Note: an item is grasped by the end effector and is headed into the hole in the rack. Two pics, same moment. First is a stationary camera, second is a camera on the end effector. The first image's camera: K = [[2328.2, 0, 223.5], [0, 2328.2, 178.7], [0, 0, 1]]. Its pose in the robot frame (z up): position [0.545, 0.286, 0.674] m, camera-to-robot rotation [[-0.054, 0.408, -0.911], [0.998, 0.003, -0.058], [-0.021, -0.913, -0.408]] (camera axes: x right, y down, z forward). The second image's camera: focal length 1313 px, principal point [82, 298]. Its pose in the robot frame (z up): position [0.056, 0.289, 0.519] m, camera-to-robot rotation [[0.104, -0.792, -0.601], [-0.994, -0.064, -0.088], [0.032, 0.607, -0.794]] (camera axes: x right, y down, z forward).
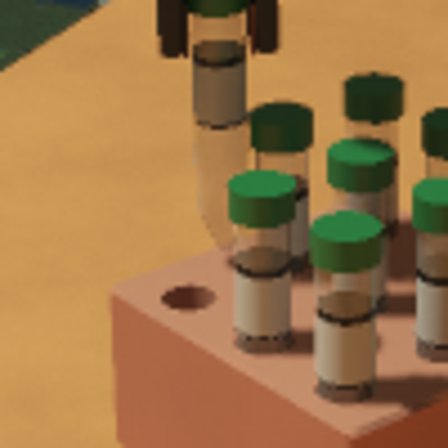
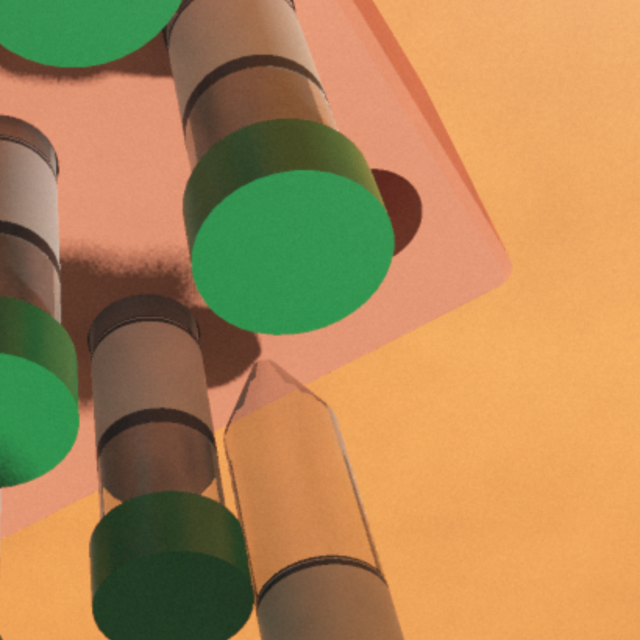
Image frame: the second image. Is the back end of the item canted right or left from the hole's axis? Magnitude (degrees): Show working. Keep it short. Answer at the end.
Tip at [264, 369]
30 mm back along its center line: [303, 527]
If it were straight, that would be at [300, 532]
The difference has a component of 4.8 px right
At about 8.38 px/mm, that's 4.8 / 8.38 = 0.6 mm
Its back end leans asin(0.6 / 30) = 1° that way, so its tip points left
=> right, 1°
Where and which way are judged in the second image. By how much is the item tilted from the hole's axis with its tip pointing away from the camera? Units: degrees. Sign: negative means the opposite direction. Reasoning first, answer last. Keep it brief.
Tip at [264, 369]
30 mm back along its center line: [303, 527]
If it were straight, that would be at [300, 532]
The difference has a component of 4.1 px towards the camera
At about 5.67 px/mm, that's 4.1 / 5.67 = 0.7 mm
Its back end leans asin(0.7 / 30) = 1° that way, so its tip points away from the camera
=> 1
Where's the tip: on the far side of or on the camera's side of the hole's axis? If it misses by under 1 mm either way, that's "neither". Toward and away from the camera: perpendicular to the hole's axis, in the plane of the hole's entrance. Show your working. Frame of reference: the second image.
The second image: tip at [264, 369], hole at [362, 219]
The first image: tip at [225, 249], hole at [188, 298]
Let g be the gap along the axis, d the offset away from the second image's camera, and s the offset to the right in the second image
s ≈ -17.8 mm
In the second image it looks 15.1 mm out along the axis: 0.59 g + 0.8 d + 0.07 s = 15.1
In the first image it looks 13.6 mm out along the axis: 0.89 g + 0.43 d - 0.15 s = 13.6
Solving: g = 3.7 mm, d = 17.7 mm
=> far side
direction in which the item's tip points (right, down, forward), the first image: [0.03, 0.90, 0.43]
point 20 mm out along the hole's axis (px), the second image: [396, 314]
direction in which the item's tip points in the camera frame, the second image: [-0.04, -0.58, 0.81]
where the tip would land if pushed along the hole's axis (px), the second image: [261, 352]
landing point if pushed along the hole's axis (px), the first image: [225, 261]
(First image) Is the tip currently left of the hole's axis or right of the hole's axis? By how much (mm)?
right, 10.7 mm
